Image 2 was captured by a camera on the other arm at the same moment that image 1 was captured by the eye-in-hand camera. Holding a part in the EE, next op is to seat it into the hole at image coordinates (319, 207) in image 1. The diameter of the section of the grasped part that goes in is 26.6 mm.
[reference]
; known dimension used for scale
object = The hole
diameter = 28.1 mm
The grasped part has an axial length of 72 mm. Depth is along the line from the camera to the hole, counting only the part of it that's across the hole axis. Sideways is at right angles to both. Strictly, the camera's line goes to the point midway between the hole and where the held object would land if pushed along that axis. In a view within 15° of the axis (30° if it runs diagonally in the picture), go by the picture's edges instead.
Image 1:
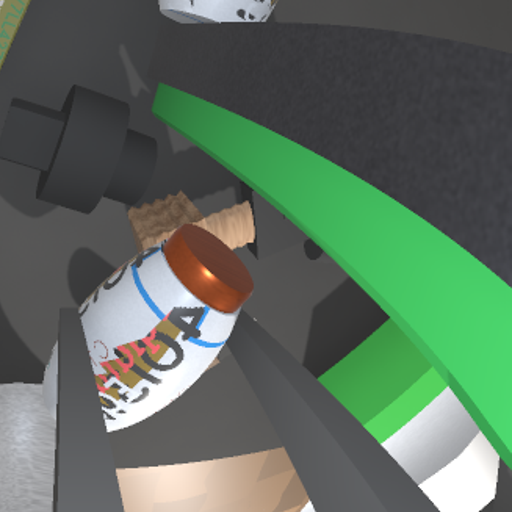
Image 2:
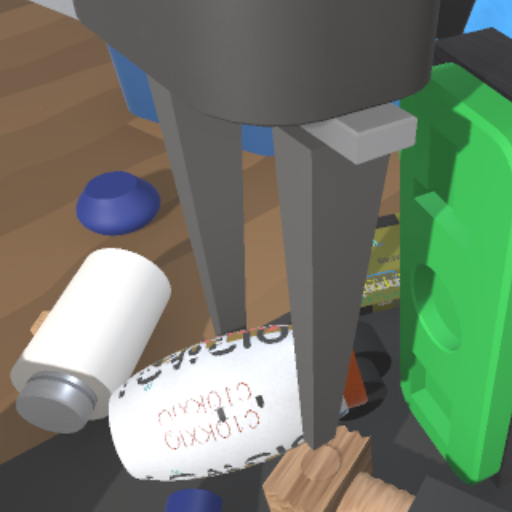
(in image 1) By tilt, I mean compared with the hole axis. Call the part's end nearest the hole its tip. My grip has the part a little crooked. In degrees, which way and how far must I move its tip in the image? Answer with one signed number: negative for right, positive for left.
15°
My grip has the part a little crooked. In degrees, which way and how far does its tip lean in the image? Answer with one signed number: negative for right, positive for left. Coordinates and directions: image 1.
-15°
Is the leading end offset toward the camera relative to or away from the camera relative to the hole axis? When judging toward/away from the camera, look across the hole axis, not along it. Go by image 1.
away
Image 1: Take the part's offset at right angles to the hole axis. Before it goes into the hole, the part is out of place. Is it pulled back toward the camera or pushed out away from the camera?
Pushed out
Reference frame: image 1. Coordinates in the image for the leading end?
(218, 256)
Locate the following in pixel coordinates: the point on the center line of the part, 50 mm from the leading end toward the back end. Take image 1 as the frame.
(112, 366)
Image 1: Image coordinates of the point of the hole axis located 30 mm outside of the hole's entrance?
(259, 321)
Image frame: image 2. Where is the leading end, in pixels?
(356, 362)
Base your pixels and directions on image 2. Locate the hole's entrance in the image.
(434, 308)
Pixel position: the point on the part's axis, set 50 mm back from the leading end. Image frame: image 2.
(201, 411)
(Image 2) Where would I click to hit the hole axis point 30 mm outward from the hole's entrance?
(346, 346)
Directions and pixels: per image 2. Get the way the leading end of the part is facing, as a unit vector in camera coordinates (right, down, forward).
[0.95, -0.29, 0.13]
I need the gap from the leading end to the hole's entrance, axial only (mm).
24 mm
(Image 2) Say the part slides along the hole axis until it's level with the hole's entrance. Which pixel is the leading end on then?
(421, 334)
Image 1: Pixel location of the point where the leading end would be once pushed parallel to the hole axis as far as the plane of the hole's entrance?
(255, 169)
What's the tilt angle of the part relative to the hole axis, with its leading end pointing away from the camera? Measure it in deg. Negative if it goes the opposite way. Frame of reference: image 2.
-14
